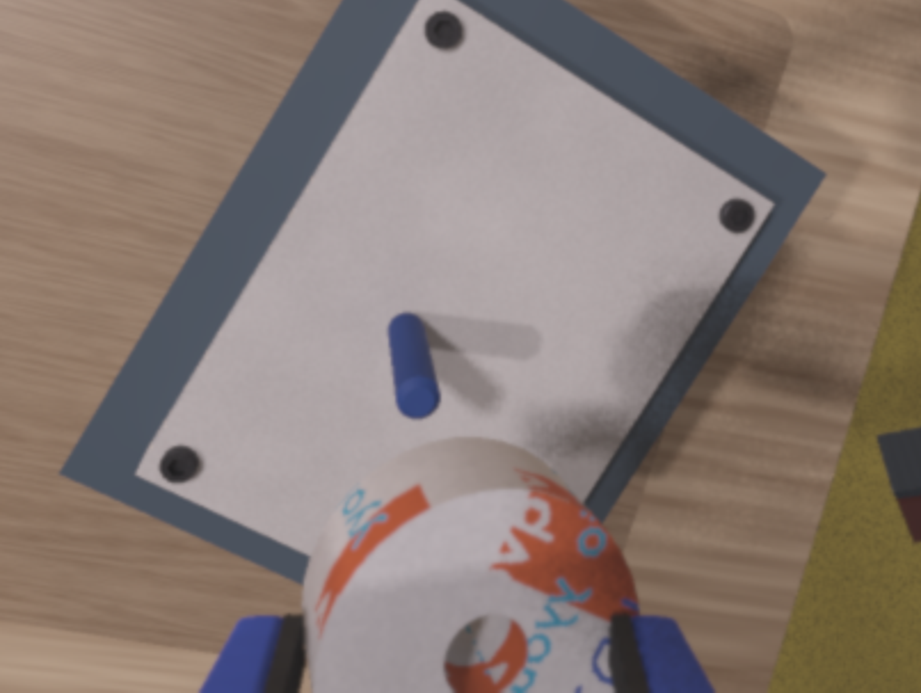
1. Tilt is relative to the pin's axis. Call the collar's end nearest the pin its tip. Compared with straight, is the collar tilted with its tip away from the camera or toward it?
It's tilted with its tip away from the camera.
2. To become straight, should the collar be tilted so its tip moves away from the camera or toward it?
It should be tilted so its tip moves toward the camera.
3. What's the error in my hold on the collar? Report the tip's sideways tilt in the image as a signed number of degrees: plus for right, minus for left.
-9°
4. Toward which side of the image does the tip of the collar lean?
Left
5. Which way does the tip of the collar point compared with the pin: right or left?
Left
